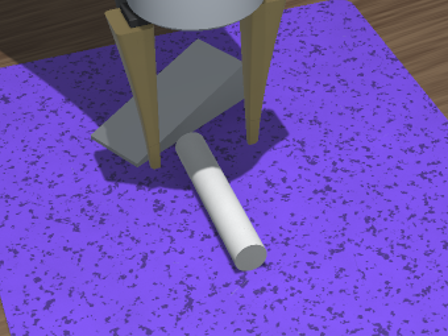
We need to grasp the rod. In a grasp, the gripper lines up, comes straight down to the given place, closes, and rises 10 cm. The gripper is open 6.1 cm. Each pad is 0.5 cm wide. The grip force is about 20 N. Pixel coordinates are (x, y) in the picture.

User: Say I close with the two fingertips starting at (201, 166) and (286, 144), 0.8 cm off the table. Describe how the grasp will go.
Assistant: A finger hits the rod on the way in.
